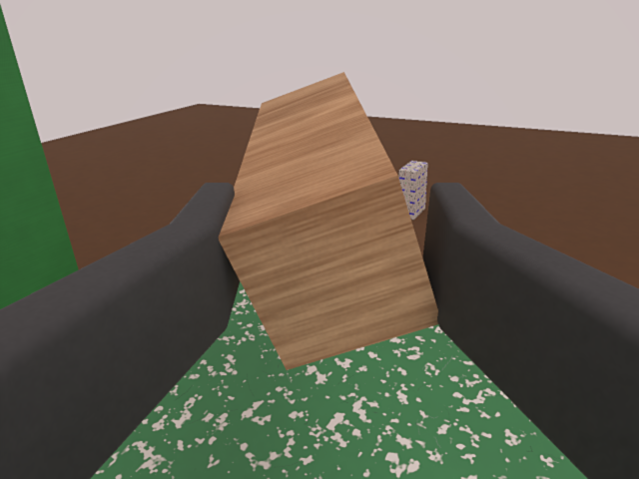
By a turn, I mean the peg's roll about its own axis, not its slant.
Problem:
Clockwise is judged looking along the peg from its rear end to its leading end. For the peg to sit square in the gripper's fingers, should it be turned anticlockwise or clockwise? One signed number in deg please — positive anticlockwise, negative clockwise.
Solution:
-20
